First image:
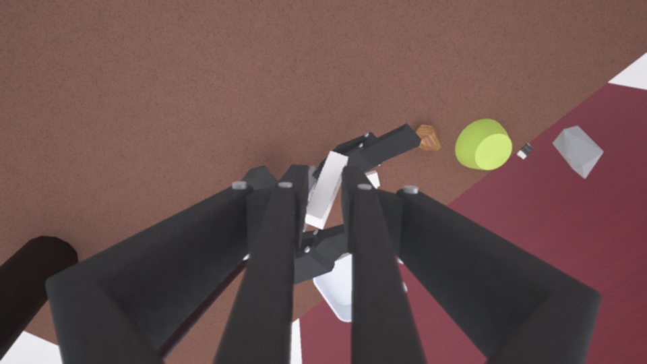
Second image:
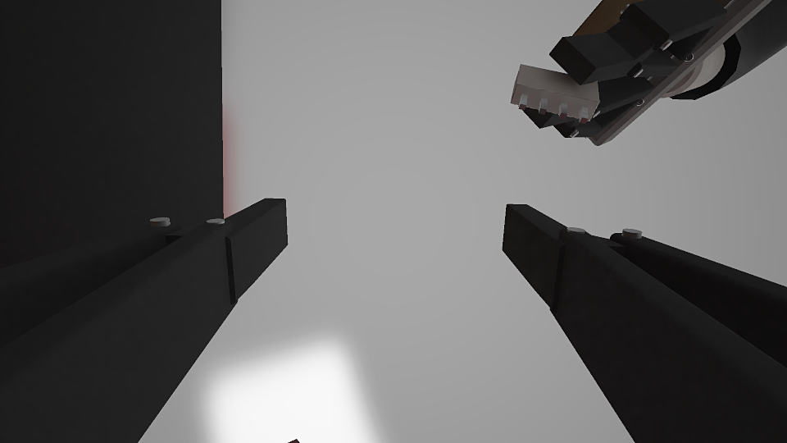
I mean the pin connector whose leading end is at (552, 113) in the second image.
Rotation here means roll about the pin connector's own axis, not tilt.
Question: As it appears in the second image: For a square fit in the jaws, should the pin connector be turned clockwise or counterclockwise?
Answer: Clockwise
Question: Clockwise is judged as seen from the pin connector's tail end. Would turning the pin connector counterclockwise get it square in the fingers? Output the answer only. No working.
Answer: Yes
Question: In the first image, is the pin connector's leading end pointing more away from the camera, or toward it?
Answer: Away
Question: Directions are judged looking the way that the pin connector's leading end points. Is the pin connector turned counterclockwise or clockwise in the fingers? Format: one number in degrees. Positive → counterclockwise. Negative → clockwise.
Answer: -20.1
